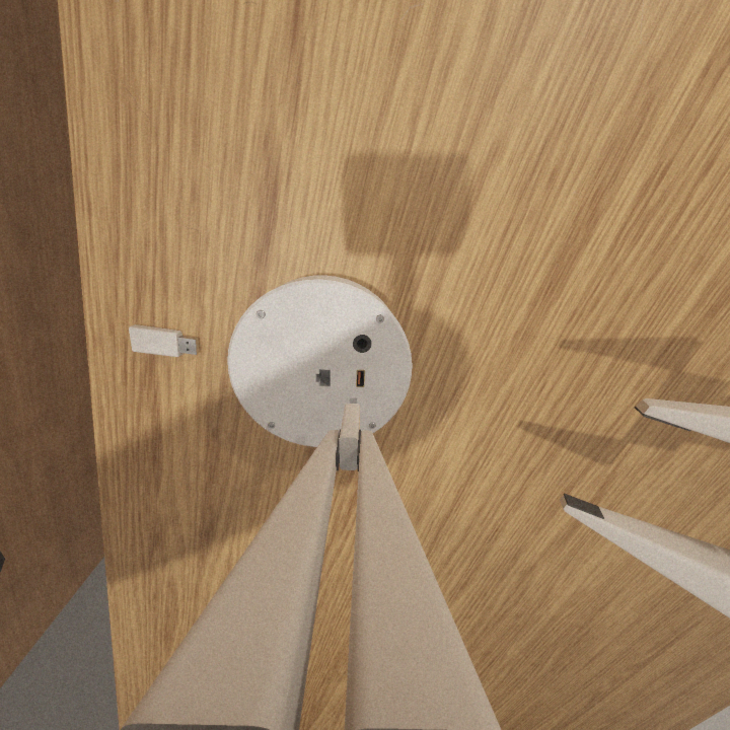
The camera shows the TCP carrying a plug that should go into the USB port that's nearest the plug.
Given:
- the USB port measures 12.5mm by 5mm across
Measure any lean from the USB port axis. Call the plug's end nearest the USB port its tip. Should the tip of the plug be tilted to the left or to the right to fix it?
The tip should be tilted to the left.
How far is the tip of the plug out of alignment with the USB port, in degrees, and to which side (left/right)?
4.6 degrees, right
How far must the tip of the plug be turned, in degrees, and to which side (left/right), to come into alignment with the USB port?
4.6 degrees, left
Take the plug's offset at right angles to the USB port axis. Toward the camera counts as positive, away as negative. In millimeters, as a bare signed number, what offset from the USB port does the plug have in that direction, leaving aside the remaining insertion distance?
-3.4
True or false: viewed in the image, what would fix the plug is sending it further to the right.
True
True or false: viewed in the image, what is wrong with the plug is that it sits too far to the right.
False
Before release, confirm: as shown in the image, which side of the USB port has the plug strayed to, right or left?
Left
